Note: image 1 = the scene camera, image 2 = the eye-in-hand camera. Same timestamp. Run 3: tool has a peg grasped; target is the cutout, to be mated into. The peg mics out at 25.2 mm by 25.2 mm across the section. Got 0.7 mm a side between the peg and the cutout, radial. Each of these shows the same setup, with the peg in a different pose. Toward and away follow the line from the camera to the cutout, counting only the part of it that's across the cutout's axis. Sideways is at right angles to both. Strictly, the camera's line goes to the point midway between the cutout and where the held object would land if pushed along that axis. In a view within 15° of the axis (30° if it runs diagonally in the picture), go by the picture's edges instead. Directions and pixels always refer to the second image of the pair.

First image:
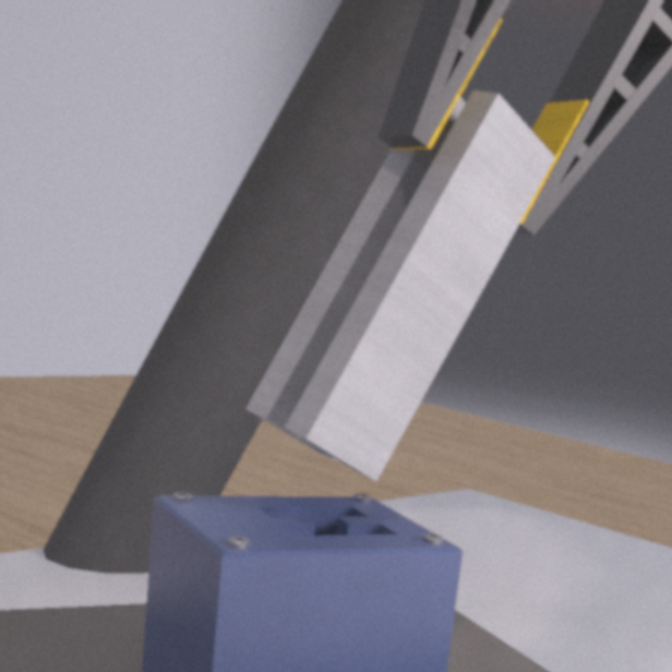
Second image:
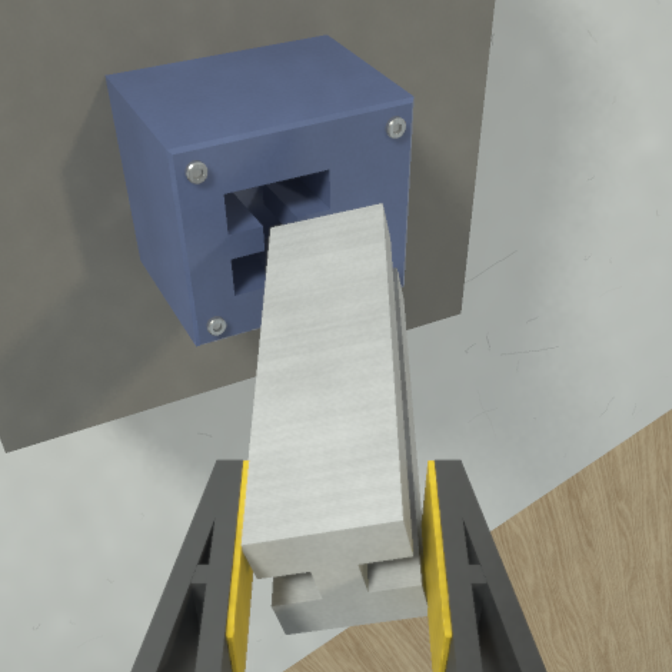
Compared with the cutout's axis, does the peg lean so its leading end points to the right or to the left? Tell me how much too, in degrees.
Right, 23 degrees

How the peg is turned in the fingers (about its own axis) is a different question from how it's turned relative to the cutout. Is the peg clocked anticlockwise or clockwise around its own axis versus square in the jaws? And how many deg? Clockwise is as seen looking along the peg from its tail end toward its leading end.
Anticlockwise, 14 degrees

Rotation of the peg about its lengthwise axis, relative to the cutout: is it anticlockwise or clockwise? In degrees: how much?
Anticlockwise, 14 degrees

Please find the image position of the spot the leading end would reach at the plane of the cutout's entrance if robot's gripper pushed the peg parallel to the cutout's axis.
(304, 227)

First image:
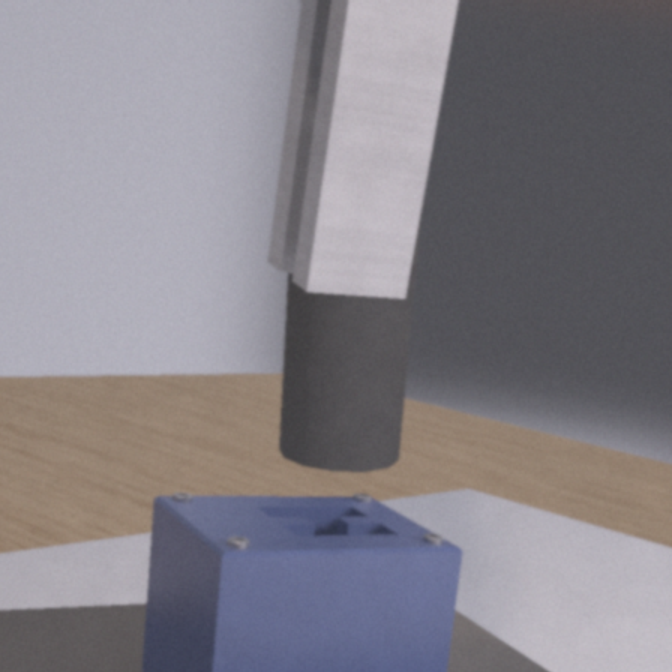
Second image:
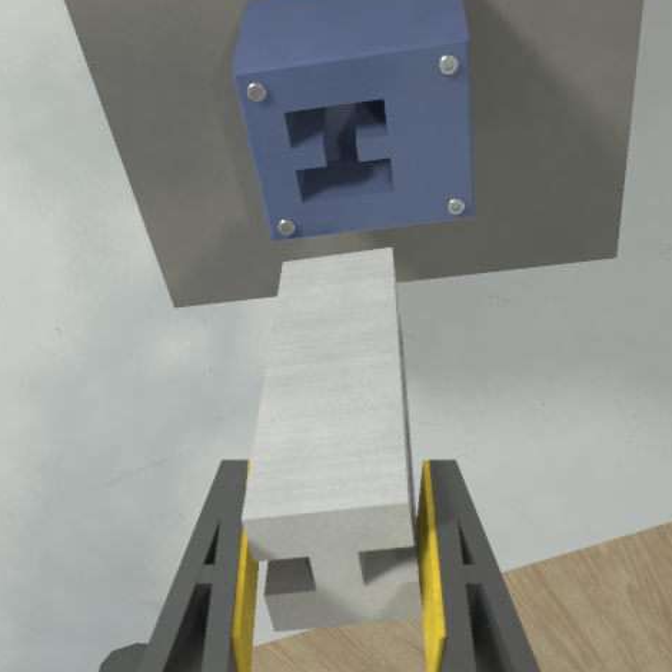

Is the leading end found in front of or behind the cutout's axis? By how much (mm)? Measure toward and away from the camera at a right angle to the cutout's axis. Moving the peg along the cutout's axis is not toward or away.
Behind, 7 mm

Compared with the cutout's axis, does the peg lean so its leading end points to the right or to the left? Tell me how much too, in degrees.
0 degrees

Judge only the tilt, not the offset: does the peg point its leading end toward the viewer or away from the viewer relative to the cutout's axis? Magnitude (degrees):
Away, 10 degrees

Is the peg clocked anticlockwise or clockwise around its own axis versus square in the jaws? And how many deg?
Anticlockwise, 9 degrees

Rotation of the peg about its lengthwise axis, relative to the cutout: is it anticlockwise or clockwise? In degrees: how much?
0 degrees

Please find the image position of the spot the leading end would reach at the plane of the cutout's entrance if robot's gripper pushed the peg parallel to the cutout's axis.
(348, 176)

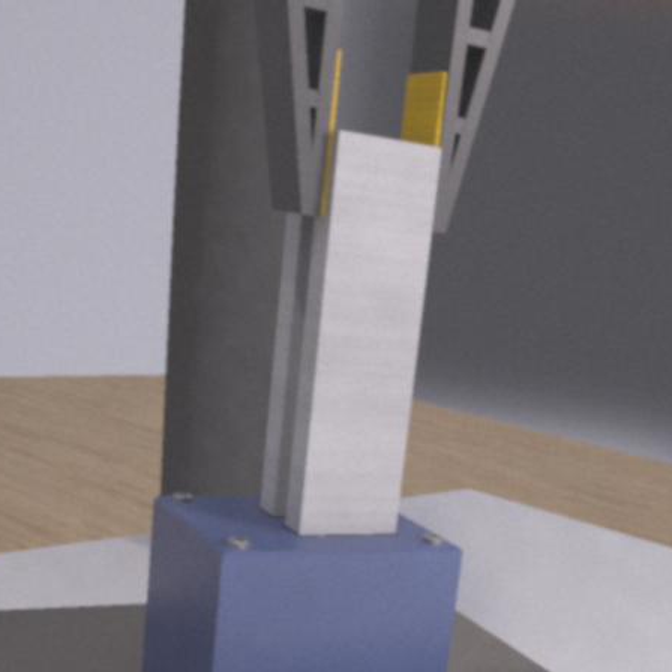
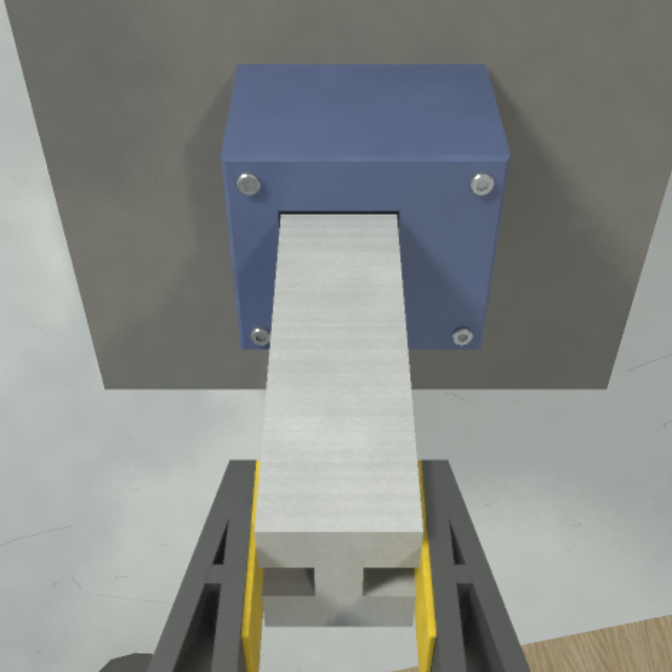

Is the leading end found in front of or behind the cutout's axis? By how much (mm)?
0 mm

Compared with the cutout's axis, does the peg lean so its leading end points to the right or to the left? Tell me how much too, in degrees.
0 degrees

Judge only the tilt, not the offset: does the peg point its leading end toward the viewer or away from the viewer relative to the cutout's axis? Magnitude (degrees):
0 degrees

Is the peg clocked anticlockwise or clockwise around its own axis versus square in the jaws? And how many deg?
0 degrees

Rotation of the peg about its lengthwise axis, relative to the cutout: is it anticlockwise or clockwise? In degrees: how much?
0 degrees

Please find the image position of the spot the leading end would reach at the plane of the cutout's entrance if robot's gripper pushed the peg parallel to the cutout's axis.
(338, 264)

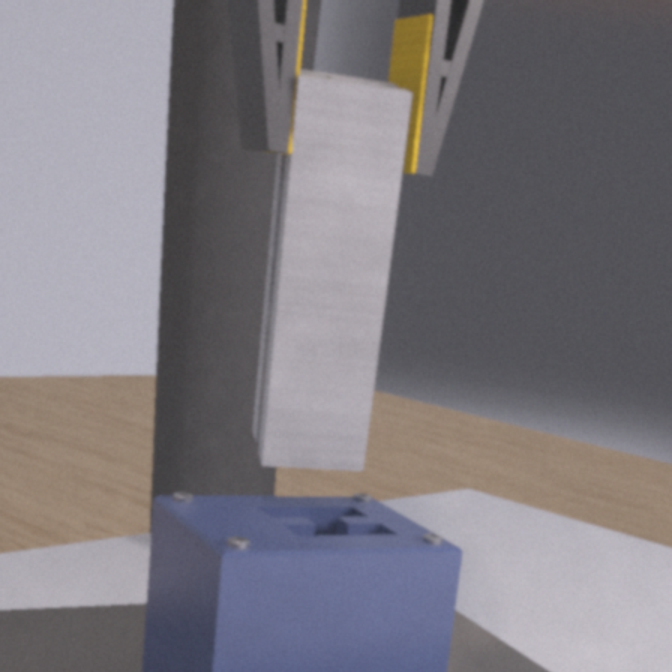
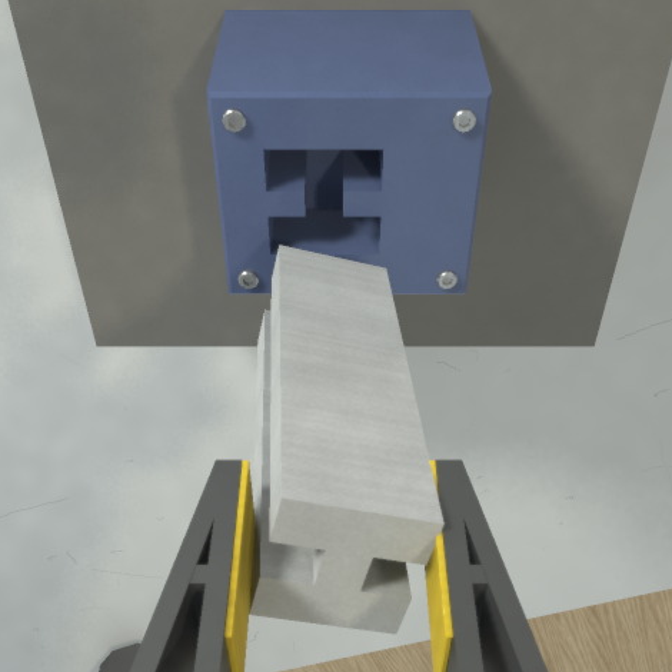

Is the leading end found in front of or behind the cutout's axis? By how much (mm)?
Behind, 18 mm

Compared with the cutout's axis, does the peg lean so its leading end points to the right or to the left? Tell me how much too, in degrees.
Left, 3 degrees

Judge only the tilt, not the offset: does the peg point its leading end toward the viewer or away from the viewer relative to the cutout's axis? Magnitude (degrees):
Away, 9 degrees

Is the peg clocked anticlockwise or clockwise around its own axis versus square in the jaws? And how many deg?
Clockwise, 14 degrees

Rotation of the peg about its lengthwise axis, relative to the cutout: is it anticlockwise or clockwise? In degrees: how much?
Clockwise, 15 degrees

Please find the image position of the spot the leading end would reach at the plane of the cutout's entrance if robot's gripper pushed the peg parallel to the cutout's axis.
(321, 273)
